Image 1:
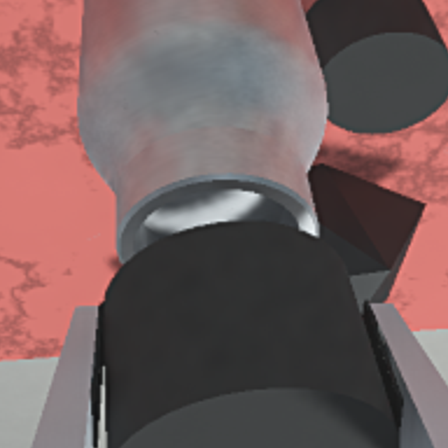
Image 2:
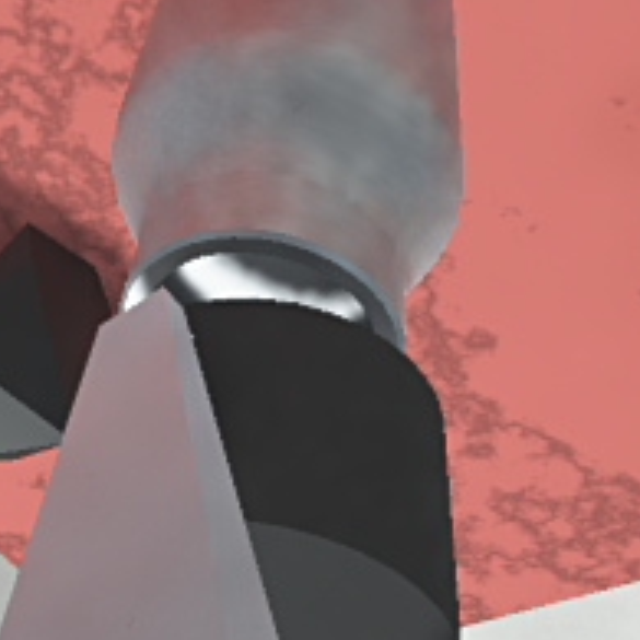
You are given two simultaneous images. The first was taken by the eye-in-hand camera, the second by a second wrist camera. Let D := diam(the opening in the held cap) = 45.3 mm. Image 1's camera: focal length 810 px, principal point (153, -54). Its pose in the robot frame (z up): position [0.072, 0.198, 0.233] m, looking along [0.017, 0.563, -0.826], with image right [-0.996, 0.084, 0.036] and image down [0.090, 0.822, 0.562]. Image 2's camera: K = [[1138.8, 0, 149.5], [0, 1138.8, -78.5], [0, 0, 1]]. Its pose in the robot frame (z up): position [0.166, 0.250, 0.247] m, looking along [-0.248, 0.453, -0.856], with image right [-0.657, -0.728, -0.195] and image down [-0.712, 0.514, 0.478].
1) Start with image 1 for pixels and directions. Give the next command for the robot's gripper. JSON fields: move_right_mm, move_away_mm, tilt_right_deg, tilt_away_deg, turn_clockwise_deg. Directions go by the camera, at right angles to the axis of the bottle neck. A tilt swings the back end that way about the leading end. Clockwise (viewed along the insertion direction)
{"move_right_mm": -0.4, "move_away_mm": 3.2, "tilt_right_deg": -2, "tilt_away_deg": 1, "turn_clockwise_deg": 0}
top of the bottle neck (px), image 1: (217, 244)
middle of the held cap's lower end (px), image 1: (226, 300)
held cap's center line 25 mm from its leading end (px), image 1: (248, 433)
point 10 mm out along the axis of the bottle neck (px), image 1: (222, 287)
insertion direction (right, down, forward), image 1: [-0.04, -0.56, 0.83]
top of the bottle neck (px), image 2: (258, 340)
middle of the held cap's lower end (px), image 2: (265, 419)
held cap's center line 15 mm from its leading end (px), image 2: (257, 520)
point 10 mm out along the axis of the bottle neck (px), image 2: (250, 395)
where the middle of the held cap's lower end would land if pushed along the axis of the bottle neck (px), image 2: (276, 334)
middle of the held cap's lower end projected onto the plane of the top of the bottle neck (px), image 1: (218, 235)
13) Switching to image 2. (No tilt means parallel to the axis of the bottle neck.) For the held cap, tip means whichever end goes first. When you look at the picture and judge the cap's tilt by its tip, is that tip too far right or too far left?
The tip is too far left.
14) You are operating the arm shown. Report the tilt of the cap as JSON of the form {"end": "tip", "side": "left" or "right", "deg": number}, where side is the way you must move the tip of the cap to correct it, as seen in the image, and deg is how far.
{"end": "tip", "side": "right", "deg": 2.5}
